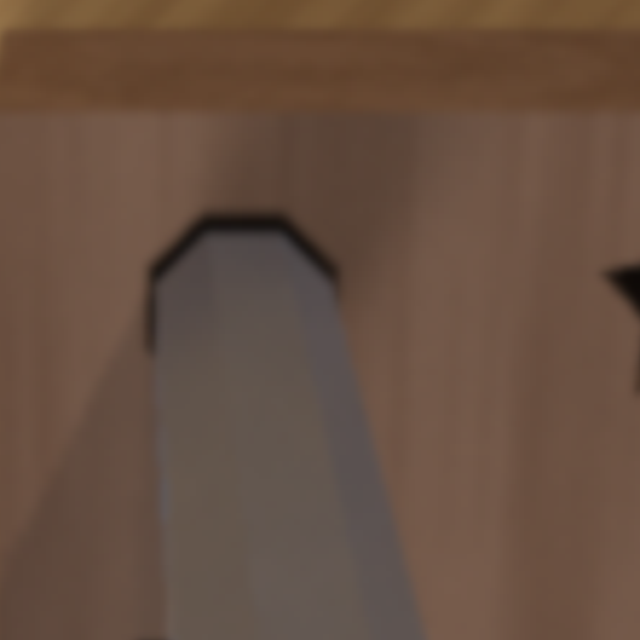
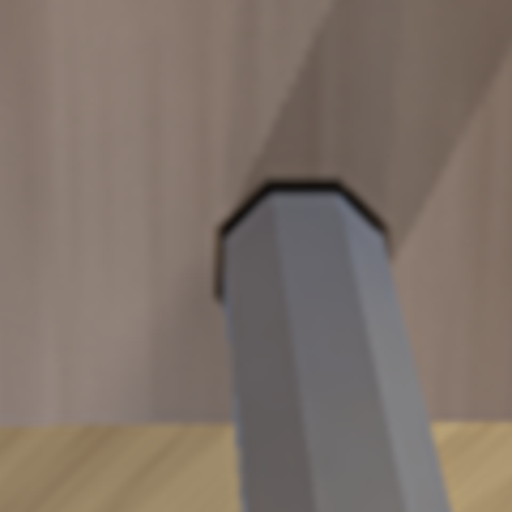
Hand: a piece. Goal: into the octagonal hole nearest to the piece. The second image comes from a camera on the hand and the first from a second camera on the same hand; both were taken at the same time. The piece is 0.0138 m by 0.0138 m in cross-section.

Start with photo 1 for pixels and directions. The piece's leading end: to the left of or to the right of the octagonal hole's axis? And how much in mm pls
0.0 mm
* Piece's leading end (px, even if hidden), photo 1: [242, 316]
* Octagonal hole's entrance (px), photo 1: [241, 306]
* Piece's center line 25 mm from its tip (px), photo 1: [256, 411]
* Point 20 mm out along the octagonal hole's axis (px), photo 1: [252, 380]
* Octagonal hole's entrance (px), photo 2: [301, 262]
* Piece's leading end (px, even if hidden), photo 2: [302, 266]
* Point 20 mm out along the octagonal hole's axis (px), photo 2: [314, 343]
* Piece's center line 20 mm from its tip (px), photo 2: [315, 348]
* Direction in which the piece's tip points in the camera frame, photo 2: [-0.02, -0.46, 0.89]
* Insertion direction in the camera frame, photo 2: [-0.02, -0.46, 0.89]
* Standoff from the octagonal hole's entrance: 1.8 mm
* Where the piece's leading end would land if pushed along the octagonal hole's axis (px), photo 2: [301, 259]
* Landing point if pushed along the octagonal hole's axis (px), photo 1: [241, 309]
